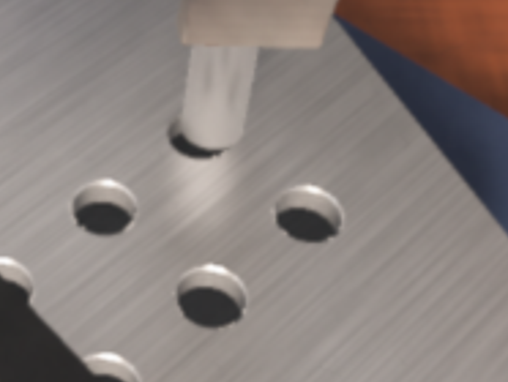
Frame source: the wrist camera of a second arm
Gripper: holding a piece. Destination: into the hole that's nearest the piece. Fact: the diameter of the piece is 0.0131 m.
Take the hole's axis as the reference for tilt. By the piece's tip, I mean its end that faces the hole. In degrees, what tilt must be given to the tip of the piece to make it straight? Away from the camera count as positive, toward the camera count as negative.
+5°

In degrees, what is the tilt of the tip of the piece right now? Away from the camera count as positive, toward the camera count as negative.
-5°

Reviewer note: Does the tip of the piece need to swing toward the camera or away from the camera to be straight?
The tip needs to swing 5° away from the camera.

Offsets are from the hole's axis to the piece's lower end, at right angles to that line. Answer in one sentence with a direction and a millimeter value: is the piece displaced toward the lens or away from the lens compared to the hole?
It is displaced 1.9 mm away from the lens.

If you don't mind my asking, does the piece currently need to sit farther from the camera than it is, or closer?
closer

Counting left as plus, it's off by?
-2.4 mm
